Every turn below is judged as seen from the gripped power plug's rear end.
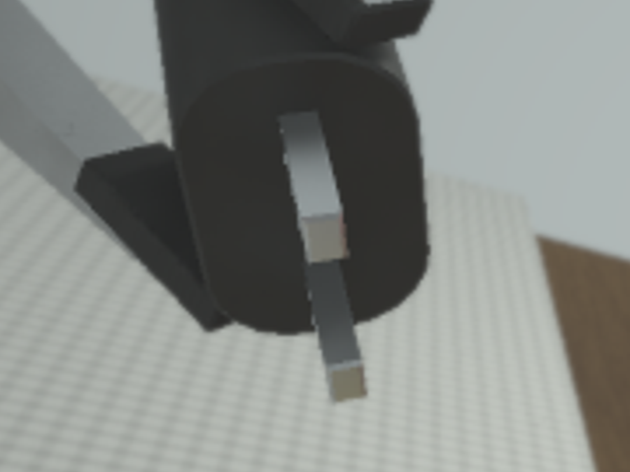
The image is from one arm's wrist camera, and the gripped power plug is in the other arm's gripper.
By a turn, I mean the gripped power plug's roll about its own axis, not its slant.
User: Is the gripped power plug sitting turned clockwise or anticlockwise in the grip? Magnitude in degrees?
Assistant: 24.3° clockwise
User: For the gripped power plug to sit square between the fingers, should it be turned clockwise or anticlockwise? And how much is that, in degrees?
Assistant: 24.3° anticlockwise
